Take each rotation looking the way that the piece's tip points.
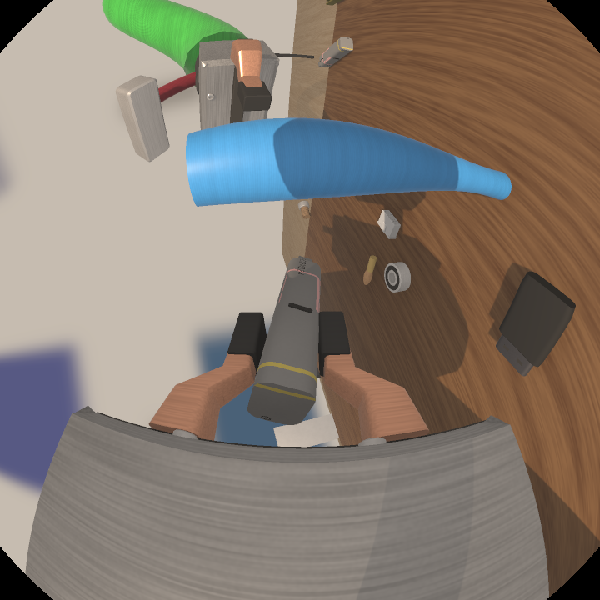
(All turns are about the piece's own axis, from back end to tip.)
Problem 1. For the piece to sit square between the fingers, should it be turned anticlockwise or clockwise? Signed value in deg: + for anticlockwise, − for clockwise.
18
